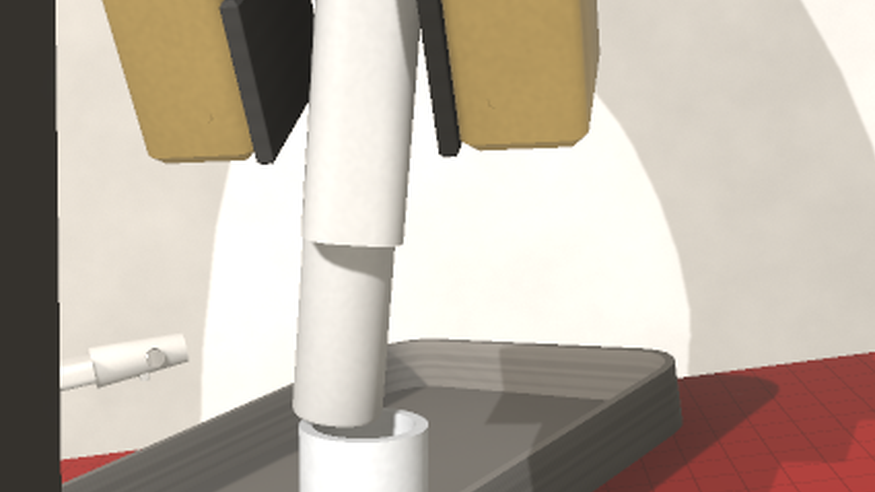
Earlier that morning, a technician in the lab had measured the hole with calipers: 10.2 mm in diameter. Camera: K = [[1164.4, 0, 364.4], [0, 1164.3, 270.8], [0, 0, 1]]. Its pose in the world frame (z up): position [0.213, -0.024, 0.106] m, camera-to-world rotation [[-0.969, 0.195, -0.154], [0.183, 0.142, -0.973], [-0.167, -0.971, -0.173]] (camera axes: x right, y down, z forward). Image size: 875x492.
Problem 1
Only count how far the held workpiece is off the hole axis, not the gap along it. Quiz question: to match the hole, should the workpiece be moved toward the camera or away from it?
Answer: Toward it

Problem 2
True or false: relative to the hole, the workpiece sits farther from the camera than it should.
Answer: True

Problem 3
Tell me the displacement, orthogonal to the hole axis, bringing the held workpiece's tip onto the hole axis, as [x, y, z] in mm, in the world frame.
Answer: [-2.2, 2.6, -0.4]

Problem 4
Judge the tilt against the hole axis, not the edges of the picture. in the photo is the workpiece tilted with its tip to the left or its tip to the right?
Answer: left

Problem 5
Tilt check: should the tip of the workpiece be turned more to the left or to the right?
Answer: right

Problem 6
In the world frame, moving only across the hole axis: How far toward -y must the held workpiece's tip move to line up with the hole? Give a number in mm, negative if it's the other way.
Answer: -2.6

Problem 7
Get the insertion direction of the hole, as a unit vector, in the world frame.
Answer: [0.16, 0.00, -0.99]
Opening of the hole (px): (363, 423)
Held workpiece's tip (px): (337, 412)
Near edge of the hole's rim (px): (364, 438)
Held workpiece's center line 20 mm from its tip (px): (351, 215)
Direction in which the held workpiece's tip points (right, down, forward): [-0.07, 0.98, 0.19]

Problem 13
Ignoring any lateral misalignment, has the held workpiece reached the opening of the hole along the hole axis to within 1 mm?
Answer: Yes
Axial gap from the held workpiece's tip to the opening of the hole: 0.5 mm
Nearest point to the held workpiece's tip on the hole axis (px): (363, 418)
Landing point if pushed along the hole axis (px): (337, 418)
